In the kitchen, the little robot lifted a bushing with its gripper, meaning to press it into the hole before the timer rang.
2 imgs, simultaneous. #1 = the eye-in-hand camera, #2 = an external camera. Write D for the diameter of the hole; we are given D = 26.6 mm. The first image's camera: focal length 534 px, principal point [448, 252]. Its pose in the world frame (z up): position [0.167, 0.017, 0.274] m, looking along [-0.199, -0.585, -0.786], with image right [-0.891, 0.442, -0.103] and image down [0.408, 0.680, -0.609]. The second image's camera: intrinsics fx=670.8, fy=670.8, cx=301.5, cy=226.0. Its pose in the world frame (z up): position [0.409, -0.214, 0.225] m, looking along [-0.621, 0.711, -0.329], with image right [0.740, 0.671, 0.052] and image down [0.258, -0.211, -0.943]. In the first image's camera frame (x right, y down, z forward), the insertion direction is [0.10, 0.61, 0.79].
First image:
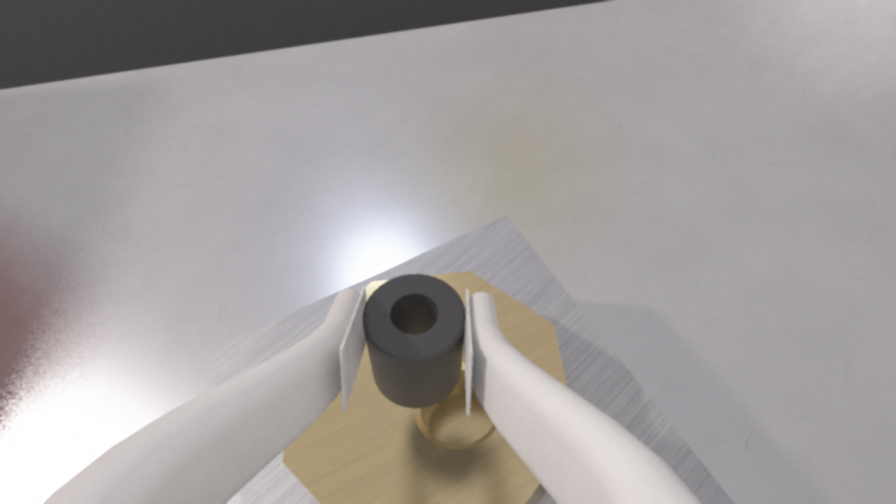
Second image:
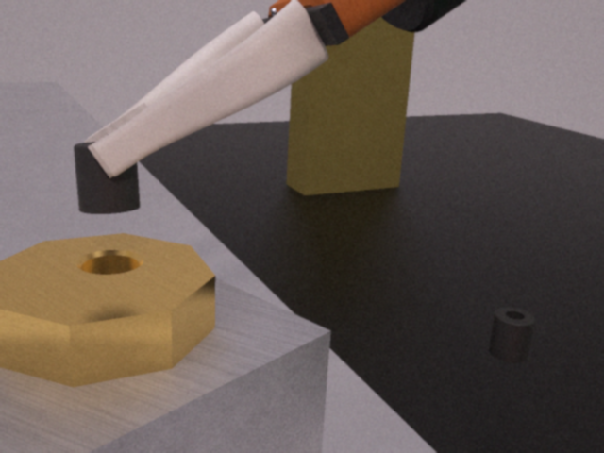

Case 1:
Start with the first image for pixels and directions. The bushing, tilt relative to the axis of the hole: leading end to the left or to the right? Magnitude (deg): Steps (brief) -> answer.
Leading end at [417, 365]
20 mm back along its center line: [415, 331]
If it were straight, that would be at [406, 332]
The difference has a component of 9.2 px to the right
At about 3.76 px/mm, that's 9.2 / 3.76 = 2.4 mm
Its top leans asin(2.4 / 20) = 7° that way, so its leading end points to the left
So: 7° left
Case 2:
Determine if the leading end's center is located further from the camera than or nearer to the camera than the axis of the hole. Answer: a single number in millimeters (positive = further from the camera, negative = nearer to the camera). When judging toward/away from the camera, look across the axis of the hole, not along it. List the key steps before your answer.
The first image: leading end at [417, 365], hole at [458, 403]
The second image: leading end at [110, 208], hole at [110, 261]
Let g be the gap along the axis, d the offset away from the first image's camera, and s the offset to the right in the first image
s ≈ -9.2 mm
In the first image it looks 13.2 mm out along the axis: 0.38 g + 0.92 d + 0.06 s = 13.2
In the second image it looks 23.9 mm out along the axis: 0.93 g - 0.13 d + 0.35 s = 23.9
Solving: g = 29.5 mm, d = 2.7 mm
So: 2.7
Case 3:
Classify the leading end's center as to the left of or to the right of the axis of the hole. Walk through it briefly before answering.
Leading end at [417, 365], hole at [458, 403]
Gap along the axis ≈ 29.7 mm
Pushed straight in, it lands at [430, 404]
Its miss has a component of 27.3 px to the left
Scale that way ≈ 2.96 px/mm
Offset = 27.3 / 2.96 = 9.2 mm
So: Left
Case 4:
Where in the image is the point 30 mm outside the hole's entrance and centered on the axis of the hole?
[449, 364]
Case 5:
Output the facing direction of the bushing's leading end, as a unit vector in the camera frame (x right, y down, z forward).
[-0.02, 0.63, 0.78]
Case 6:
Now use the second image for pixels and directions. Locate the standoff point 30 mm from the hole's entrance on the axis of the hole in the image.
[107, 201]
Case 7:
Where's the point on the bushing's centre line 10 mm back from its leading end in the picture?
[108, 186]
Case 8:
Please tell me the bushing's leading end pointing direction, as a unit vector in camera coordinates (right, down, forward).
[0.01, 0.97, 0.23]
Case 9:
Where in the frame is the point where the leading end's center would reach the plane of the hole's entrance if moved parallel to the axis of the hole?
[112, 269]
